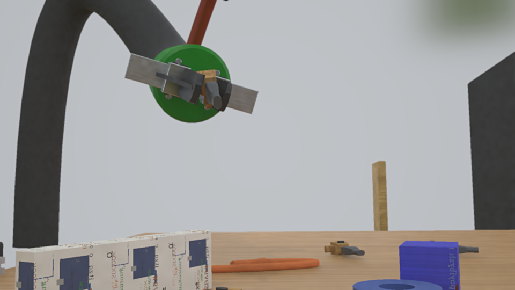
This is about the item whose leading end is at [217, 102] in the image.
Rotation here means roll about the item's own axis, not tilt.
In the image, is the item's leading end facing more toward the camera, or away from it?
Toward
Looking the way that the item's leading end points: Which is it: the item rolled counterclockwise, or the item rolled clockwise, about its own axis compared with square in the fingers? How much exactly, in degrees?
Clockwise, 23 degrees
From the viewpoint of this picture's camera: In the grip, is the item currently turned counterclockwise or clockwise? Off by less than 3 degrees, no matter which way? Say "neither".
Counterclockwise
